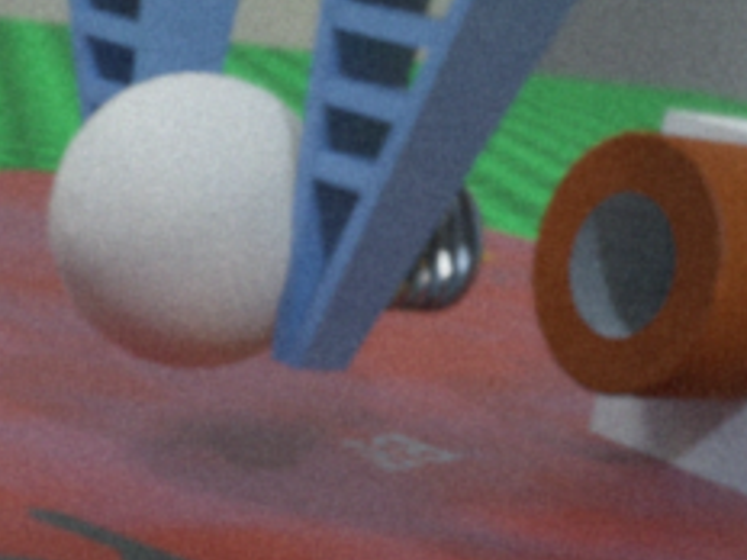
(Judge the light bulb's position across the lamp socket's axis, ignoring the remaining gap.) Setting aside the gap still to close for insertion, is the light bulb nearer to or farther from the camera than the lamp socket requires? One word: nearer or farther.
farther
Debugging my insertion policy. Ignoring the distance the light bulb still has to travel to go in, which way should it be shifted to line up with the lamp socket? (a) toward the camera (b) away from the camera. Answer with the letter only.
a
